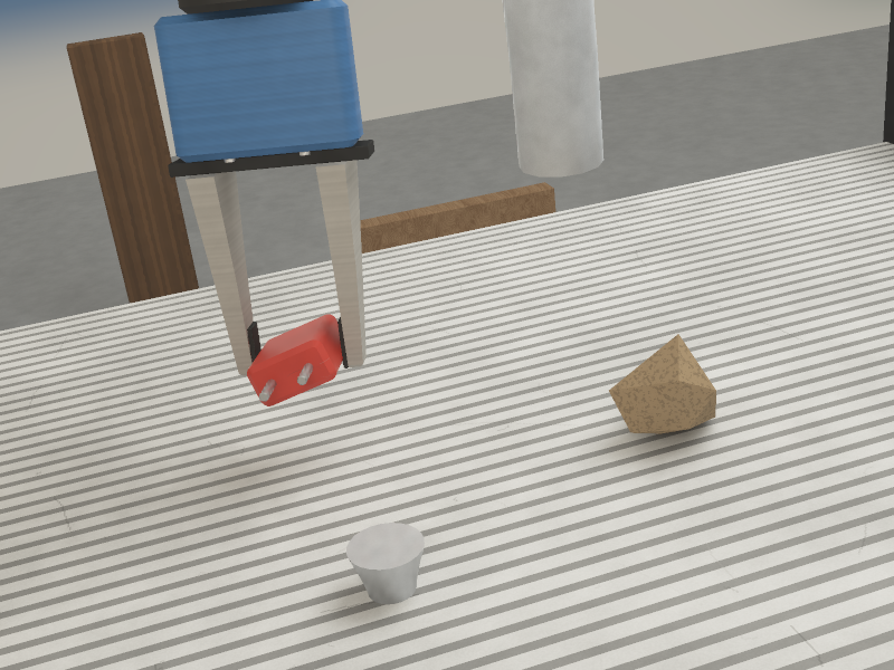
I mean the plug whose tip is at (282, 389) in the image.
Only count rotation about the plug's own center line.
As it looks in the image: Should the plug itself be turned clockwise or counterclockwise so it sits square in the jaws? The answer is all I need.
Clockwise

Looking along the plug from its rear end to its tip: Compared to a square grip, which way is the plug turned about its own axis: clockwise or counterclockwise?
Clockwise
